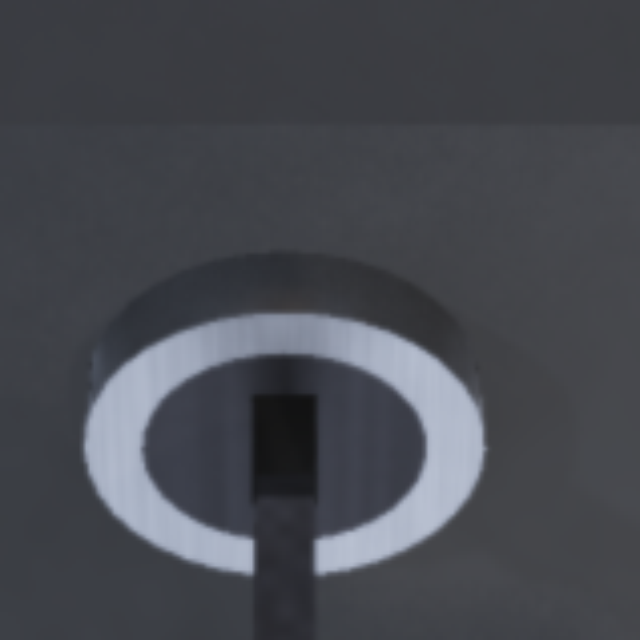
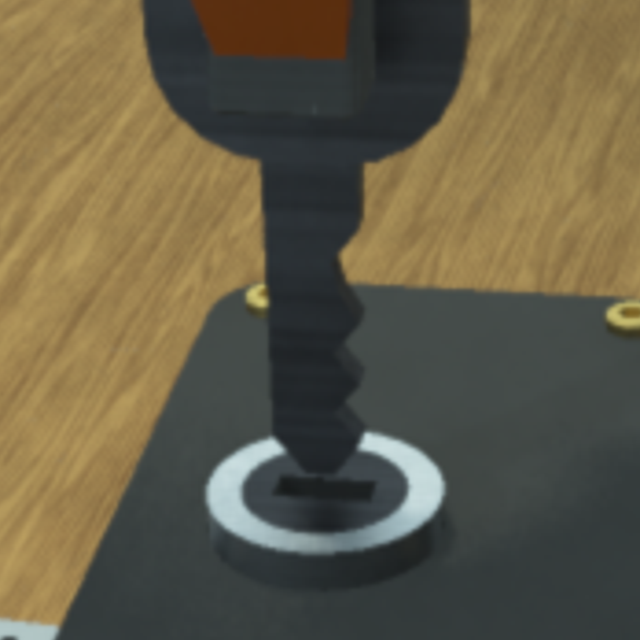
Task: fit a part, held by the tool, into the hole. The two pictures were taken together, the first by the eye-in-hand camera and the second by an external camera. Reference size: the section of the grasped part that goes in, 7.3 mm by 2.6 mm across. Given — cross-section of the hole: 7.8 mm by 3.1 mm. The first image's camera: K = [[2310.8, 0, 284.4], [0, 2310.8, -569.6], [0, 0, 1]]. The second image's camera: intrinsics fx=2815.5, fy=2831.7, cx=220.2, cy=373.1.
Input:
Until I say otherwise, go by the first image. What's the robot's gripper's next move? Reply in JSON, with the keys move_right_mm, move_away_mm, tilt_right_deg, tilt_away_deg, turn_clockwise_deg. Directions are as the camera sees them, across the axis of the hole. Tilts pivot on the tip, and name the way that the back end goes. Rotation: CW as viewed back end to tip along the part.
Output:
{"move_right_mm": 0.0, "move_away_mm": 0.0, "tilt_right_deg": 0, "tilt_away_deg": 0, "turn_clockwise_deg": 0}
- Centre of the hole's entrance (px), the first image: (284, 449)
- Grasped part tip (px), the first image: (284, 489)
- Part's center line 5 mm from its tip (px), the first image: (284, 590)
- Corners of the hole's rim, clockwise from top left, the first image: (250, 394), (318, 394), (317, 503), (251, 503)
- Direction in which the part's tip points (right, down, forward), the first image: [0.00, -0.49, 0.87]
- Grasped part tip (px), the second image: (323, 466)
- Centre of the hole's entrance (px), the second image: (324, 489)
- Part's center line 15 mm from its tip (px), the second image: (317, 294)
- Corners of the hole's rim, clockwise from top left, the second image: (280, 475), (377, 482), (370, 502), (272, 496)
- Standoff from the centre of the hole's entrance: 2 mm
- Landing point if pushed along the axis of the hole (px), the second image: (324, 489)
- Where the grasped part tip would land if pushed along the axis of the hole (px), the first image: (284, 449)
